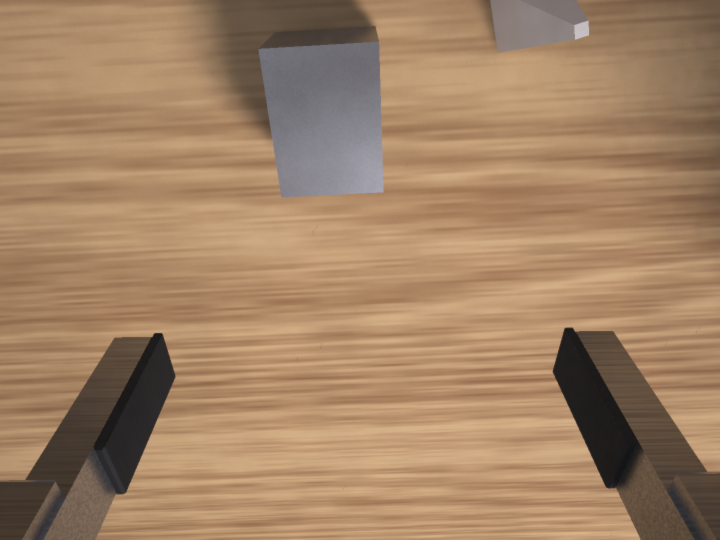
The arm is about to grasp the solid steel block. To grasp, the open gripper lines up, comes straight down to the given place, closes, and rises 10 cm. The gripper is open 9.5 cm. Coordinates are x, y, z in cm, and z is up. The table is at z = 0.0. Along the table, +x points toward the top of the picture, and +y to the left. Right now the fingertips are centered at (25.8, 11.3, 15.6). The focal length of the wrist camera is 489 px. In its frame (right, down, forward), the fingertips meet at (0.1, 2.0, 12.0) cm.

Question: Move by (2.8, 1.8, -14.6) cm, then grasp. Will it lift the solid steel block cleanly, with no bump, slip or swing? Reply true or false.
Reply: true
